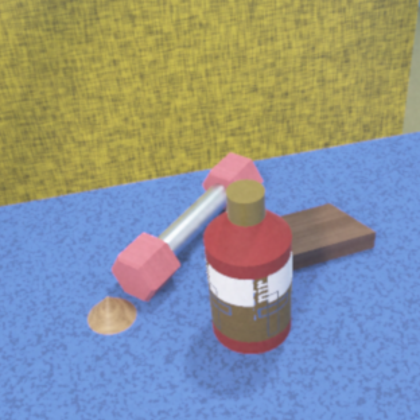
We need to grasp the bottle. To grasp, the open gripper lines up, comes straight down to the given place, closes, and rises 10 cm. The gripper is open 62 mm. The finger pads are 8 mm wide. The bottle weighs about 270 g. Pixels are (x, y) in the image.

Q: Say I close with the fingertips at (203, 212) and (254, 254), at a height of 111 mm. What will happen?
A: It slips out of the fingers as they lift.
